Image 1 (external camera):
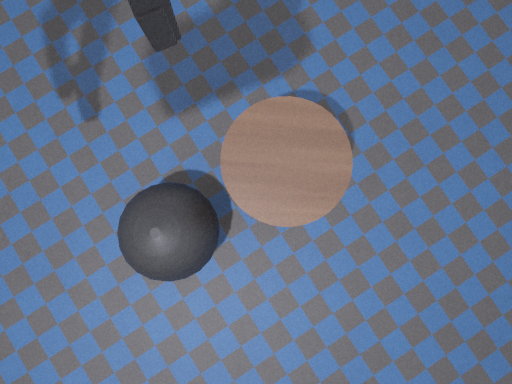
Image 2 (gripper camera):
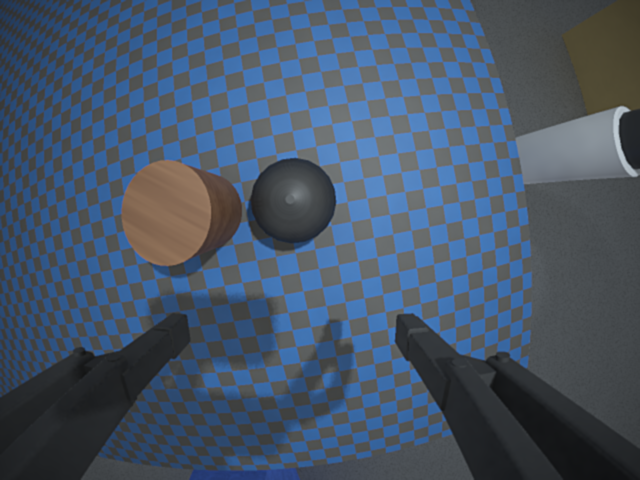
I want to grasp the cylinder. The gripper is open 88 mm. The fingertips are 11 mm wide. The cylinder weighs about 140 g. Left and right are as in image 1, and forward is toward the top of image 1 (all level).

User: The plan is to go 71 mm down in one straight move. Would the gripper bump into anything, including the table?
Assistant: No
